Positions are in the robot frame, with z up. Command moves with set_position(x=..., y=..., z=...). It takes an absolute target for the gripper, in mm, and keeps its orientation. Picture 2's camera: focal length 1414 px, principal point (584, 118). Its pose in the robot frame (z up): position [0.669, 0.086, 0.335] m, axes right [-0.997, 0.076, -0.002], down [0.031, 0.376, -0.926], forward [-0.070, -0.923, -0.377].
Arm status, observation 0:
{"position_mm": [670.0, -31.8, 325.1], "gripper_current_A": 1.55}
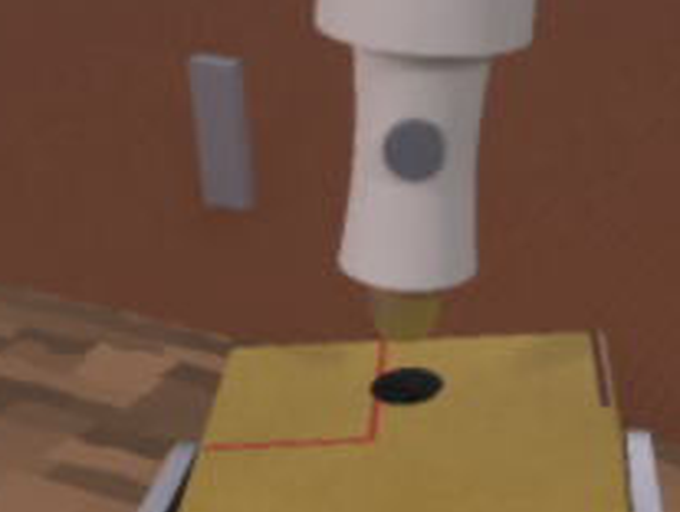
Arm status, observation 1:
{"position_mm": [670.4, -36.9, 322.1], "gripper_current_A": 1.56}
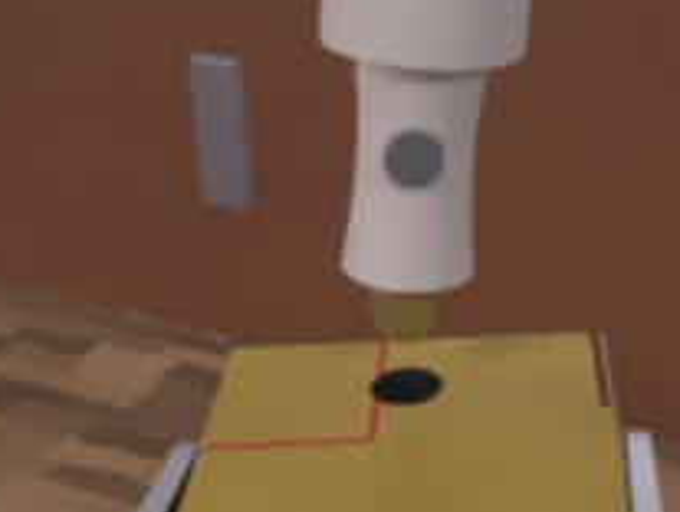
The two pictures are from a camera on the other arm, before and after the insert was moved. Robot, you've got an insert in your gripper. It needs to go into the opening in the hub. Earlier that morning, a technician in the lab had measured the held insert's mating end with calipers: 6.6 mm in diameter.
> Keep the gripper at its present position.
set_position(x=670.4, y=-36.9, z=322.1)

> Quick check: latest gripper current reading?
1.56 A

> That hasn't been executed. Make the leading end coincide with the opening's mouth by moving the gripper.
set_position(x=670.4, y=-36.7, z=316.4)
